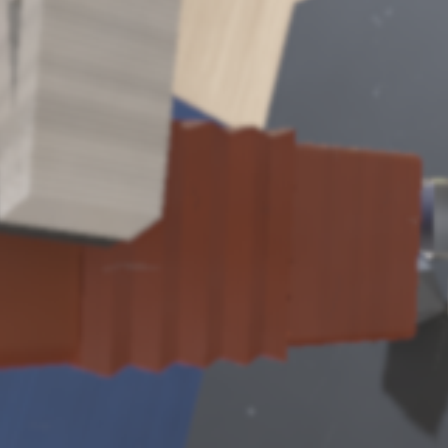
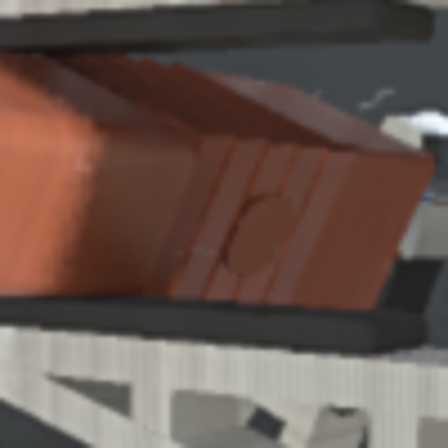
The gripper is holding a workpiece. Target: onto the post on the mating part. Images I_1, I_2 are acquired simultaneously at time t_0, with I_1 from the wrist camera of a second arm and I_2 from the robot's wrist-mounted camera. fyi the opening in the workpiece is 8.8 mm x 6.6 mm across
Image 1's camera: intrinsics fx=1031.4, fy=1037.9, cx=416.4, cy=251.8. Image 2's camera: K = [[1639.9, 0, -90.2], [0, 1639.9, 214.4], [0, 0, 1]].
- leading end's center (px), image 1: (368, 242)
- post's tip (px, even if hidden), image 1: (405, 218)
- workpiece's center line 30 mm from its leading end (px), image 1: (76, 239)
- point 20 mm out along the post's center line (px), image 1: (239, 213)
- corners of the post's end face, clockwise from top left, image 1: (391, 188), (420, 186), (420, 250), (391, 250)
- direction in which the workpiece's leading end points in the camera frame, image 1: [0.72, 0.00, 0.70]
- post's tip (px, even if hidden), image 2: (377, 212)
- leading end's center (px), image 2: (326, 197)
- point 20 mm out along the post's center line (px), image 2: (247, 200)
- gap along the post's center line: 4.9 mm
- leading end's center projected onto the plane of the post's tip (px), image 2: (356, 200)
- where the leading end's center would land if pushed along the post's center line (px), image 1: (404, 243)

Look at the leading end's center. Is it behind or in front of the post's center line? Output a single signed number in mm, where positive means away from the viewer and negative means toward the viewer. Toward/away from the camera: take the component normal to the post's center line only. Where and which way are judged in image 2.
2.3

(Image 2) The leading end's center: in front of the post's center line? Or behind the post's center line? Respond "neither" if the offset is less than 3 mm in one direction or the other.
neither

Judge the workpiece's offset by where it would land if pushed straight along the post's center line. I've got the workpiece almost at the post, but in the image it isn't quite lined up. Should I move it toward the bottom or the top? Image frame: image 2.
bottom

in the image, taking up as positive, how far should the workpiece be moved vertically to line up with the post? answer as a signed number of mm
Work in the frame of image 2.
-0.8 mm

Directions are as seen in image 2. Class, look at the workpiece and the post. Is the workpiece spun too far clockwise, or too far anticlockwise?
clockwise

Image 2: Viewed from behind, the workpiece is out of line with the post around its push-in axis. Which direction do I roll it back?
Counterclockwise

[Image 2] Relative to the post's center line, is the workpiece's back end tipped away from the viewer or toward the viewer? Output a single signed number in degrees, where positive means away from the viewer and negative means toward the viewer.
0

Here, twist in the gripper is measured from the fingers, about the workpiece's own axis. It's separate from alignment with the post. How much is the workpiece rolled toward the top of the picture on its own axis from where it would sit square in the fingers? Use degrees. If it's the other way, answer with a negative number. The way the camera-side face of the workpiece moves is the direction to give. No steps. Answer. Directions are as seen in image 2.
-24
